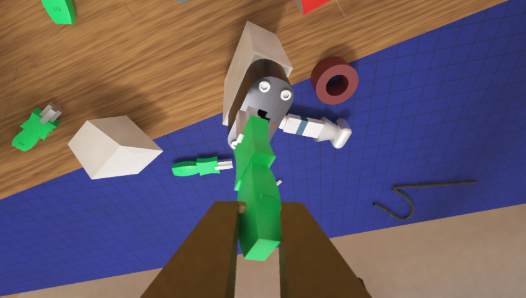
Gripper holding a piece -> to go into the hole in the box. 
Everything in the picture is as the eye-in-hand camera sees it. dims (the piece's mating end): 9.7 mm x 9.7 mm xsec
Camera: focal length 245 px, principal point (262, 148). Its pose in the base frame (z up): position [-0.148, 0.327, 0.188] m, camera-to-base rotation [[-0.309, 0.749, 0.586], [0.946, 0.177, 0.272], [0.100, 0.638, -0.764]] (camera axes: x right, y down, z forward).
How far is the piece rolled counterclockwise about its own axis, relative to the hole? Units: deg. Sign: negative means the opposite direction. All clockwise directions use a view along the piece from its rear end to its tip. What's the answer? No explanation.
+1

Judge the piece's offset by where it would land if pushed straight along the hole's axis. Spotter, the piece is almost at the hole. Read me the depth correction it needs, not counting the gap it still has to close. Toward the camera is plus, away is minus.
-11 mm

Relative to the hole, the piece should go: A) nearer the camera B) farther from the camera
B

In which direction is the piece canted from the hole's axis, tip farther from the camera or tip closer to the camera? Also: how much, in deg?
0°

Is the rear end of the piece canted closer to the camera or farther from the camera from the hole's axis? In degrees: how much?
0°

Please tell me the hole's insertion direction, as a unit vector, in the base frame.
[0.00, 0.00, -1.00]

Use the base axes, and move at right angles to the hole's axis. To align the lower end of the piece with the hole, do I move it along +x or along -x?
+x

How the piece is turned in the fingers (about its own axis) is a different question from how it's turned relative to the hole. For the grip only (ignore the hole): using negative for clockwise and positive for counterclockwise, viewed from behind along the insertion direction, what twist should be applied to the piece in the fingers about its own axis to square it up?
23°

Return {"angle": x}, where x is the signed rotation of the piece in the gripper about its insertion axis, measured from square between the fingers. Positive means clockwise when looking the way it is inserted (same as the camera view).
{"angle": 23}

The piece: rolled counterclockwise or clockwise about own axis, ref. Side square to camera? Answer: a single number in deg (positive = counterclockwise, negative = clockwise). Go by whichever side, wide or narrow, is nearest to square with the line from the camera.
-27

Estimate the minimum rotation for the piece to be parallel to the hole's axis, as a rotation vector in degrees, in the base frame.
[0, 0, 0]

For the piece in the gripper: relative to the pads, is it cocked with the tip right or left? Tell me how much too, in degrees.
Left, 6°

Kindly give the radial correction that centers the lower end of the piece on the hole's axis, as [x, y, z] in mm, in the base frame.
[8.7, 8.7, 0.0]

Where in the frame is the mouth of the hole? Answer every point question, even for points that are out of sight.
(258, 119)

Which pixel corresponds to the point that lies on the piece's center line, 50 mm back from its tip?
(258, 218)

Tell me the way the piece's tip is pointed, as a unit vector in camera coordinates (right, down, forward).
[-0.10, -0.64, 0.76]

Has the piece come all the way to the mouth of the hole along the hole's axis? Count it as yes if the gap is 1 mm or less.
No

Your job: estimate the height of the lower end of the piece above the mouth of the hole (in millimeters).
14 mm

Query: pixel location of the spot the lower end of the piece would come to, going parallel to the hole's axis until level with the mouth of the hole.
(246, 100)

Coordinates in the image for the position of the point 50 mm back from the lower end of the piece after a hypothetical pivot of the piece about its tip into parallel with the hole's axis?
(258, 218)
